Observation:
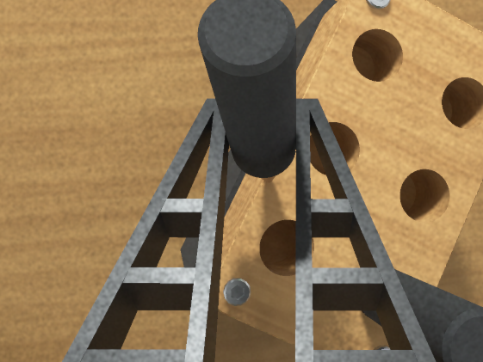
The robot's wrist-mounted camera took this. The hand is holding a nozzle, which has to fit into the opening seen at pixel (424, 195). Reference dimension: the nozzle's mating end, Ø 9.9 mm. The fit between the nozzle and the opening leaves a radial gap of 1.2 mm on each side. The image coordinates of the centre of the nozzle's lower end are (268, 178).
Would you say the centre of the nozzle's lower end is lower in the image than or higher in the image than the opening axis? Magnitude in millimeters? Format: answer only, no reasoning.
higher, 0.4 mm

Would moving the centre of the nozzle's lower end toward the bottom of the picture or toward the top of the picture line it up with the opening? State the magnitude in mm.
down, 0.4 mm
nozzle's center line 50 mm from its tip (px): (254, 86)
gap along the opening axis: 0.5 mm
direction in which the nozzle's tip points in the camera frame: [0.00, 0.35, 0.94]
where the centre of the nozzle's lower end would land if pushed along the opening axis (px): (268, 178)
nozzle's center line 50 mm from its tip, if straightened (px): (323, 183)
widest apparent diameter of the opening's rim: 53 px
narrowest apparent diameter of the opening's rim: 50 px

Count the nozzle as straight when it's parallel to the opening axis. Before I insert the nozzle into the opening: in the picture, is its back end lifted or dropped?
Lifted

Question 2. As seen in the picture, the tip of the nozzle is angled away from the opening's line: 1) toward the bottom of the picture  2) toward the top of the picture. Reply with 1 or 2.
1

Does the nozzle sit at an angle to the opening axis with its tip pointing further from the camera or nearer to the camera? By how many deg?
further, 13°

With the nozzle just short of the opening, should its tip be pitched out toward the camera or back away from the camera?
Out toward the camera

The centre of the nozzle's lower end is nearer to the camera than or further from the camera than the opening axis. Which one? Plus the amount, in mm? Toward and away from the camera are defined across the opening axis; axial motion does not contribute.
nearer, 37.2 mm

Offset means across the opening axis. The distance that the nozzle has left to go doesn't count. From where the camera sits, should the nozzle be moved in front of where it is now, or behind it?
behind
